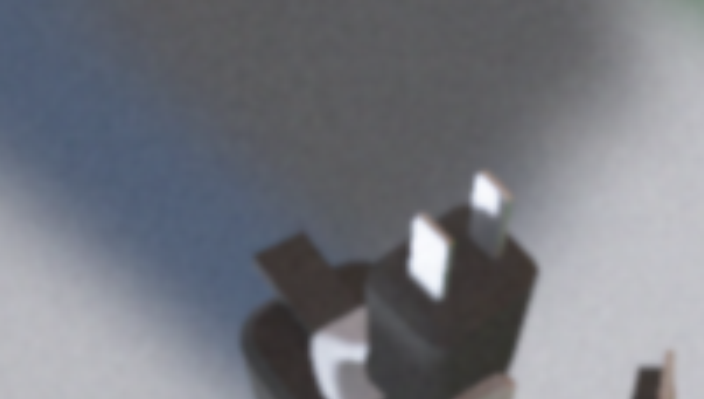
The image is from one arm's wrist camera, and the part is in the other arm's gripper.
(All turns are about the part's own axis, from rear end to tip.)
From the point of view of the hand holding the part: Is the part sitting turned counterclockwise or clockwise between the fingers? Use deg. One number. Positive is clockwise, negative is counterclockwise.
8
